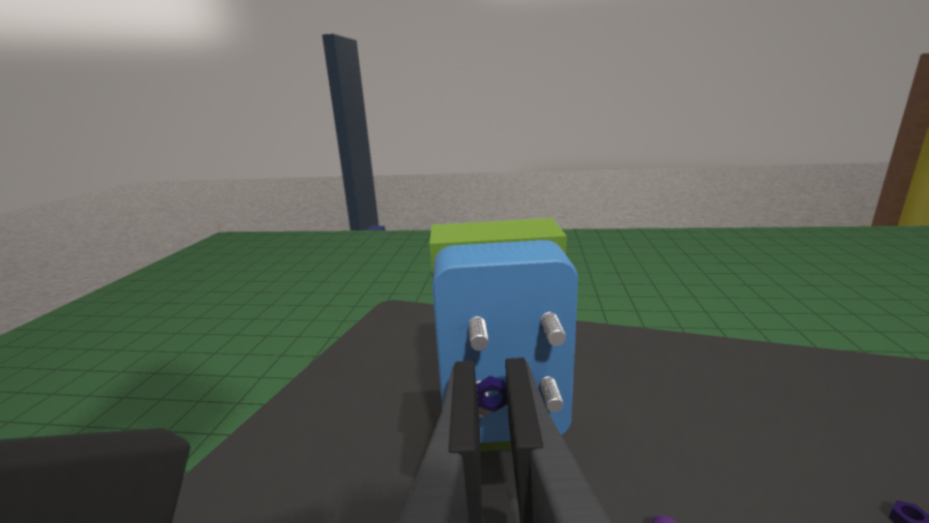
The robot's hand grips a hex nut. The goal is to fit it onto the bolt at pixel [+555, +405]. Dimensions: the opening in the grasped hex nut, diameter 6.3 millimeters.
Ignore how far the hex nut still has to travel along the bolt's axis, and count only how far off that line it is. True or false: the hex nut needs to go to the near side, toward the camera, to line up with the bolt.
False

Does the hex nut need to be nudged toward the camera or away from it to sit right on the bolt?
Away from it

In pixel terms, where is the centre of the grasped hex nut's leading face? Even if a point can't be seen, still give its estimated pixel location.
(491, 388)

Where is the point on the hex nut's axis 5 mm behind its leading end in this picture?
(492, 398)

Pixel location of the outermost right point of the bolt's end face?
(563, 404)

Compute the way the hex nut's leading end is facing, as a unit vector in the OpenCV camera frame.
[-0.04, -0.36, 0.93]

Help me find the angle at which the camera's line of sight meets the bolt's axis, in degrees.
41

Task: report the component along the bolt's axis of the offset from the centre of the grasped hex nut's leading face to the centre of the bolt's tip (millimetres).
1

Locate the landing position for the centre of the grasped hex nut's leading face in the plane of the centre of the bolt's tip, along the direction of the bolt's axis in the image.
(490, 386)

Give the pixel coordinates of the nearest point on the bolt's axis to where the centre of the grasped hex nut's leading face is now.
(555, 408)

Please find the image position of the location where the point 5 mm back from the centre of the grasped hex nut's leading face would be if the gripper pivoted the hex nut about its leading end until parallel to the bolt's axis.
(492, 398)

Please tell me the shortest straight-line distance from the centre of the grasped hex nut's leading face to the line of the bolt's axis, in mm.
24
